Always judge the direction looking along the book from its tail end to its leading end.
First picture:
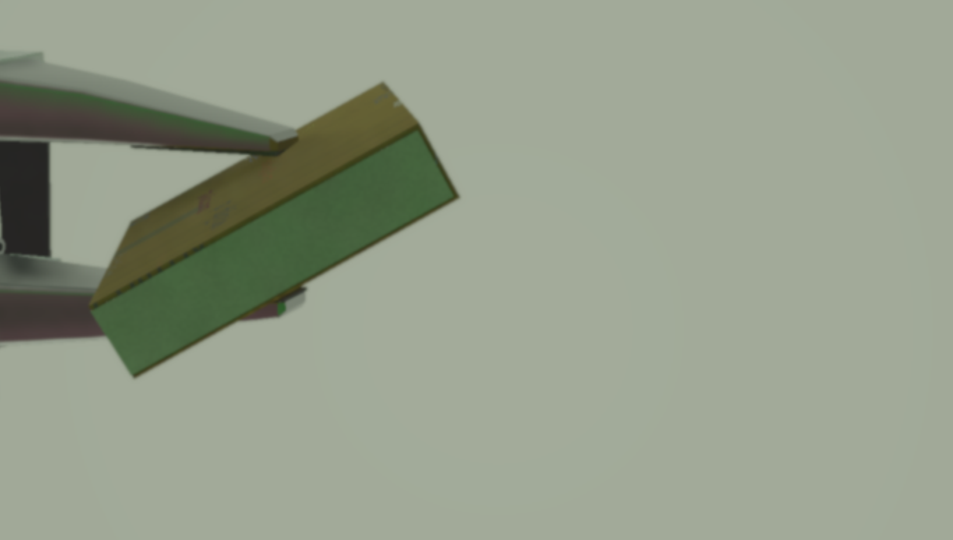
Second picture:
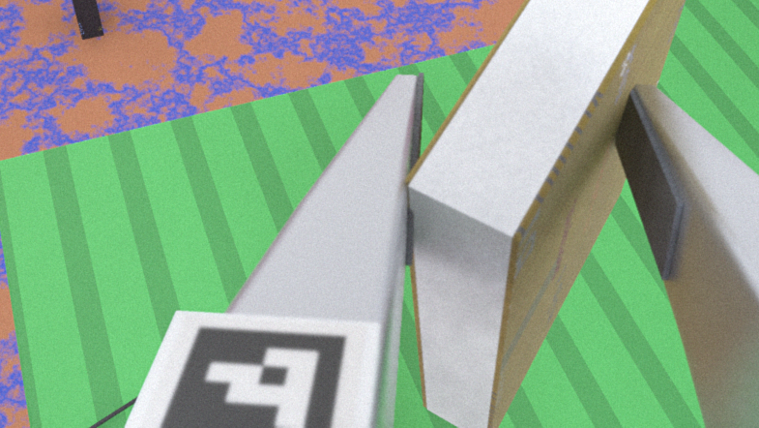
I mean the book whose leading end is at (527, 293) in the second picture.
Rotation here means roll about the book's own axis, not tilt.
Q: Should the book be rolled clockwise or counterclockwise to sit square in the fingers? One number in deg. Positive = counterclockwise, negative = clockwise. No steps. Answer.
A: 27
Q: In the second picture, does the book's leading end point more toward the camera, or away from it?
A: away
